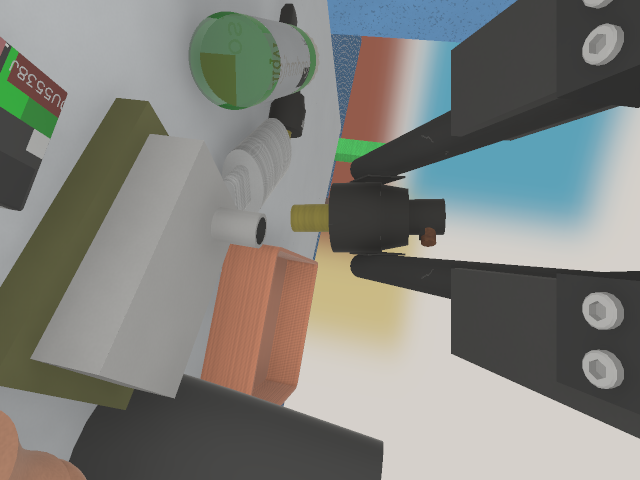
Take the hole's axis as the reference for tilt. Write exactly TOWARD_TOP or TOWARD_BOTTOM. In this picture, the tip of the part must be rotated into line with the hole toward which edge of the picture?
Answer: TOWARD_TOP

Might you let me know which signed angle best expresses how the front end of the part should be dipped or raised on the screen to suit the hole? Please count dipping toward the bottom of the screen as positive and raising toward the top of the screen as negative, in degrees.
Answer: -9°

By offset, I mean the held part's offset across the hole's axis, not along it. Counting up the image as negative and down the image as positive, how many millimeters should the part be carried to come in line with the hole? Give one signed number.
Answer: +7 mm

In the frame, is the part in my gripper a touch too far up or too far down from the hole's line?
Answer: up

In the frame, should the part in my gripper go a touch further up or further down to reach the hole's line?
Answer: down
